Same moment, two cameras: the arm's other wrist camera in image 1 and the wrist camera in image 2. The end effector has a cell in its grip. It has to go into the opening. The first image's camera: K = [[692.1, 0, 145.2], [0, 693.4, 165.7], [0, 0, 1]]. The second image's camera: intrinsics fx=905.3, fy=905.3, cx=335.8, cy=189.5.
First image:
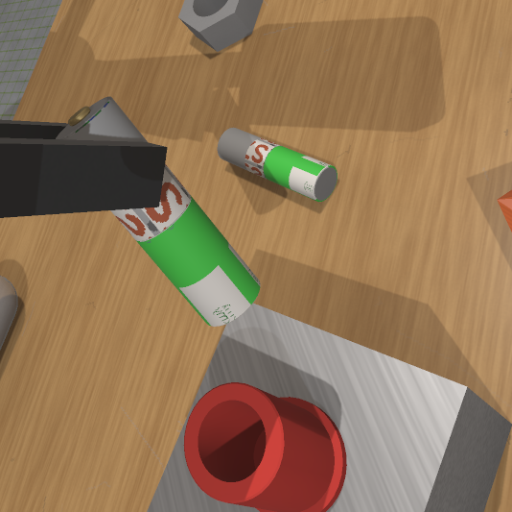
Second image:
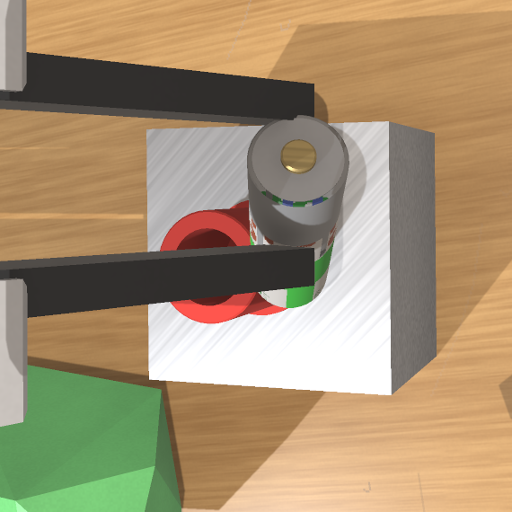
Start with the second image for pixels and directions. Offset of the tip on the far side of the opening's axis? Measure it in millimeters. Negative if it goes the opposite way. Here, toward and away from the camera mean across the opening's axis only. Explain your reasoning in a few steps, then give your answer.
The second image: tip at (289, 272), opening at (207, 267)
The first image: tip at (233, 302), opening at (230, 440)
Let g be the gap along the axis, d the offset away from the second image's camera, and s the offset downward in the second image
s ≈ 4.5 mm
In the second image it looks -14.9 mm out along the axis: 0.45 g + 0.89 d - 0.02 s = -14.9
In the first image it looks -26.3 mm across the axis (down is positive): 1.0 d - 0.03 s = -26.3
Solving: g = 18.8 mm, d = -26.2 mm
Answer: -26.2

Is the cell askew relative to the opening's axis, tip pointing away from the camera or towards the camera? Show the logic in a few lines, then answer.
Tip at (289, 272)
50 mm back along its center line: (298, 158)
If it were straight, that would be at (157, 305)
The difference has a component of 144.1 px towards the camera
At about 6.6 px/mm, that's 144.1 / 6.6 = 21.8 mm
Its tail end leans asin(21.8 / 50) = 26° that way, so its tip points away from the camera
Answer: Away

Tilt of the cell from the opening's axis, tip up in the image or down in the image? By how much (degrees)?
Down, 18 degrees

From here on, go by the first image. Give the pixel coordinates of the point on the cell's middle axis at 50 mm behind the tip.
(81, 118)

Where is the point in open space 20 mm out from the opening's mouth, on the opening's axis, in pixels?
(182, 425)

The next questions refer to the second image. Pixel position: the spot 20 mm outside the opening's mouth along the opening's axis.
(162, 275)

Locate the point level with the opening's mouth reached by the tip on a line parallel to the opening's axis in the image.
(322, 263)

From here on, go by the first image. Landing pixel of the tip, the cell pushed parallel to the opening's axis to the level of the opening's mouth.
(272, 325)

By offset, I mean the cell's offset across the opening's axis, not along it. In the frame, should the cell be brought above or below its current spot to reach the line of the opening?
Below
